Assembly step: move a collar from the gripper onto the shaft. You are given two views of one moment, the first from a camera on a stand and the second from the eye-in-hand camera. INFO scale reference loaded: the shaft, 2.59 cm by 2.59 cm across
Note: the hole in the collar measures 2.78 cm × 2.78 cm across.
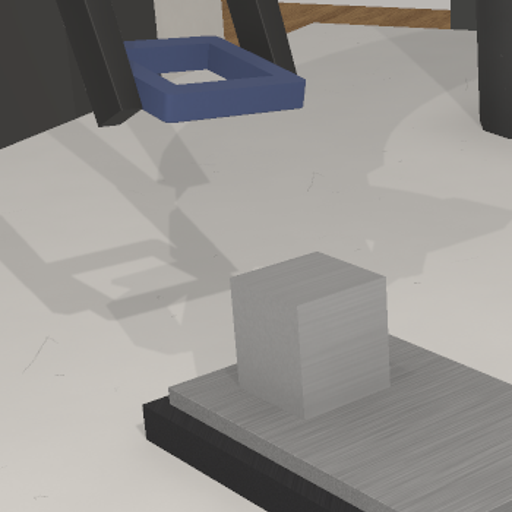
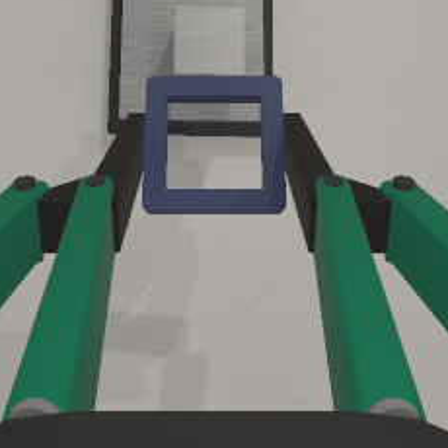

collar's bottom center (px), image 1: (191, 90)
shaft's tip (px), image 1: (307, 277)
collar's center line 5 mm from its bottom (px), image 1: (193, 70)
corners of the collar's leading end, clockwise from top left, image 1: (76, 72), (213, 60), (306, 108), (166, 124)
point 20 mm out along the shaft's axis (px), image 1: (302, 194)
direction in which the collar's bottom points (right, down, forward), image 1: [-0.15, 0.89, 0.44]
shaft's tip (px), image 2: (209, 40)
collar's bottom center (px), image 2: (214, 147)
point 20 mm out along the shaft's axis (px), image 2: (214, 23)
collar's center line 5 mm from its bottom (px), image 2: (214, 142)
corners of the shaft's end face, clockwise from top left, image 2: (175, 5), (244, 8), (244, 75), (173, 73)
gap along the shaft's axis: 37.1 mm
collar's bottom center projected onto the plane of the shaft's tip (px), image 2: (205, 158)
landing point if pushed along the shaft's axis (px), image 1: (205, 234)

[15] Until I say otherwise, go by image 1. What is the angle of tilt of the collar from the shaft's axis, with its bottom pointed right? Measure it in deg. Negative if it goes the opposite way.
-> -9.1

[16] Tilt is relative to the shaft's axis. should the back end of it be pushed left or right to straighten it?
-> left

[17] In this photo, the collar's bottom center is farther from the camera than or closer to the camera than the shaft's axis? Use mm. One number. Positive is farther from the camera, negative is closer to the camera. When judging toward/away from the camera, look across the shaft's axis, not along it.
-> 37.1

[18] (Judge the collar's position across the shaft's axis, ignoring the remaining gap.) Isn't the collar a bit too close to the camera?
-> No

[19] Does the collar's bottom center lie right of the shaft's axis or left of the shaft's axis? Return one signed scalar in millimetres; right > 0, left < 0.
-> -23.9

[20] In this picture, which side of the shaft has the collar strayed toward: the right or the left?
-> It has strayed toward the left.

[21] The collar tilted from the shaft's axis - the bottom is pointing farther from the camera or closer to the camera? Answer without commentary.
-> farther

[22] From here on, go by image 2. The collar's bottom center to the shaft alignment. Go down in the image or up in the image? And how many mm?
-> up, 44.1 mm

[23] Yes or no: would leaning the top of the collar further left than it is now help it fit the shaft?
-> no

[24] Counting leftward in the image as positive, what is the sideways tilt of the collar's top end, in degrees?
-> 4.9°
